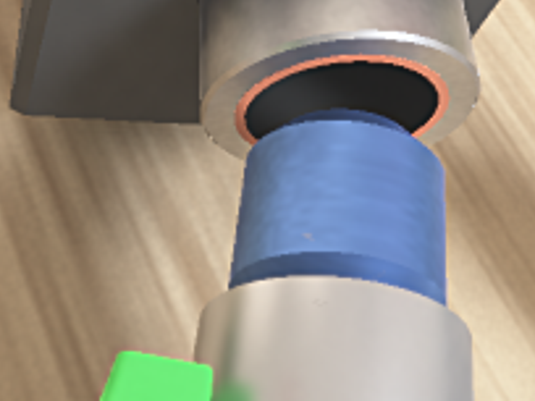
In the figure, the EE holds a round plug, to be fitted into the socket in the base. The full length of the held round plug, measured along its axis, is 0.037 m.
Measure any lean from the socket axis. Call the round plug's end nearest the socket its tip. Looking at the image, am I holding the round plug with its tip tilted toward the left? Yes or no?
No

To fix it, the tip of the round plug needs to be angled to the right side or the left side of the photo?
It needs to be angled to the left side.

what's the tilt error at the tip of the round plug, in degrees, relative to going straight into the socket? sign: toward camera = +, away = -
-4.5°

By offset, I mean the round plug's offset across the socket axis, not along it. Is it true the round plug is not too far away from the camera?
Yes
